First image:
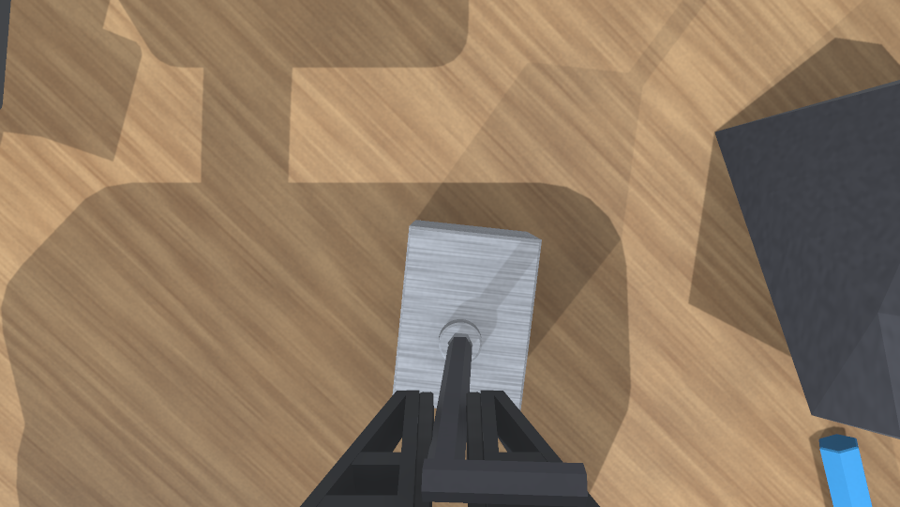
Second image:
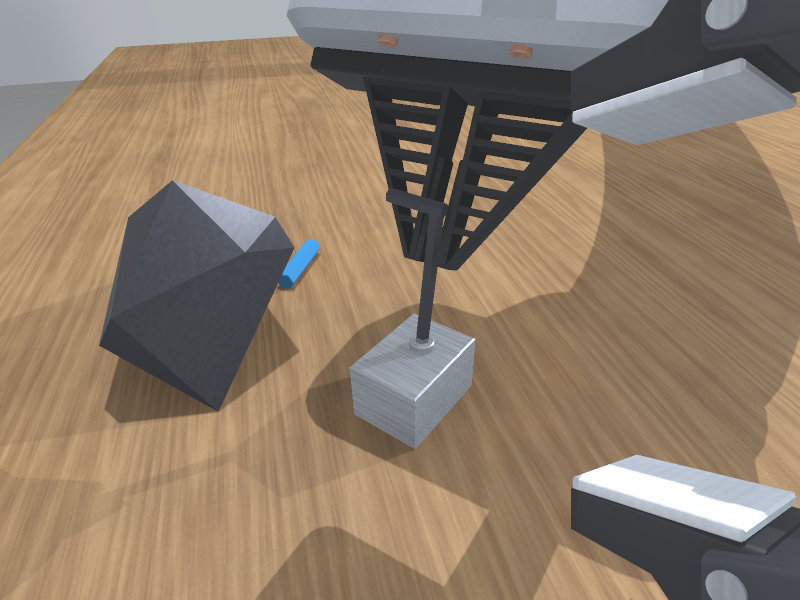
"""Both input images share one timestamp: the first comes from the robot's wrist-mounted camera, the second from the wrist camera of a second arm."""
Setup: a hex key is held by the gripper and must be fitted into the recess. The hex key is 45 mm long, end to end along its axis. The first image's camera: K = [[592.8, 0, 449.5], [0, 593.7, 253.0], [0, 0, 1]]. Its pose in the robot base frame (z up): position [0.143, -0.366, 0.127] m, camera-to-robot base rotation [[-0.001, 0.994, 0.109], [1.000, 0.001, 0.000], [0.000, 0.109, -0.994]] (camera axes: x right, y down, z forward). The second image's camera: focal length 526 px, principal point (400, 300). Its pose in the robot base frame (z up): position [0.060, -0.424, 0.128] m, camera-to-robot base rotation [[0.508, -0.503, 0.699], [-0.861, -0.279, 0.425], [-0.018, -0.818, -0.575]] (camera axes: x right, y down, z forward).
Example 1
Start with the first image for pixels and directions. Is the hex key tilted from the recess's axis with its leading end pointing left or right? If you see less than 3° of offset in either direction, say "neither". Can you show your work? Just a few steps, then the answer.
Leading end at (460, 346)
30 mm back along its center line: (450, 426)
If it were straight, that would be at (464, 409)
The difference has a component of 15.0 px left
At about 7.89 px/mm, that's 15.0 / 7.89 = 1.9 mm
Its back end leans asin(1.9 / 30) = 4° that way, so its leading end points right
So: Right
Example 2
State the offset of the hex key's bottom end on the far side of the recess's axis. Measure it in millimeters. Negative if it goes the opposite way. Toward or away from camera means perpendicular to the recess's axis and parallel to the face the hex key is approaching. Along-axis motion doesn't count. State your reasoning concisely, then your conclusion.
The first image: leading end at (460, 346), recess at (460, 344)
The second image: leading end at (422, 336), recess at (422, 339)
Let g be the gap along the axis, d the offset away from the first image's camera, and s the offset to the right in the first image
s ≈ -0.1 mm
In the first image it looks 0.4 mm out along the axis: 0.26 g + 0.97 d = 0.4
In the second image it looks 1.0 mm out along the axis: 0.77 g + 0.58 d + 0.26 s = 1.0
Solving: g = 1.3 mm, d = 0.1 mm
So: 0.1
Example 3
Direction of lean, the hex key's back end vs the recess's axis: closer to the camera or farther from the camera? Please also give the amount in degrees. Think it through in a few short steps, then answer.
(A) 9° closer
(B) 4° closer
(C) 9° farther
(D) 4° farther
Leading end at (460, 346)
30 mm back along its center line: (450, 426)
If it were straight, that would be at (464, 409)
The difference has a component of 15.9 px farther from the camera
At about 7.62 px/mm, that's 15.9 / 7.62 = 2.1 mm
Its back end leans asin(2.1 / 30) = 4° that way, so its leading end points closer to the camera
So: D
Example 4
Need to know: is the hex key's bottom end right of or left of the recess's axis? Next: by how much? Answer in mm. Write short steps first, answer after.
Leading end at (460, 346), recess at (460, 344)
Gap along the axis ≈ 1.3 mm
Pushed straight in, it lands at (460, 344)
Its miss has a component of 0.3 px left
Scale that way ≈ 5.59 px/mm
Offset = 0.3 / 5.59 = 0.1 mm
So: Left, 0.1 mm
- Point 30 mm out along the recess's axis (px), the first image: (464, 405)
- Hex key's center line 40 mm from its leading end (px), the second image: (436, 217)
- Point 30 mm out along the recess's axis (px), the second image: (422, 255)
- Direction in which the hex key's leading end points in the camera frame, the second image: [-0.07, 0.83, 0.55]
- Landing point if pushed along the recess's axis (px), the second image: (422, 339)
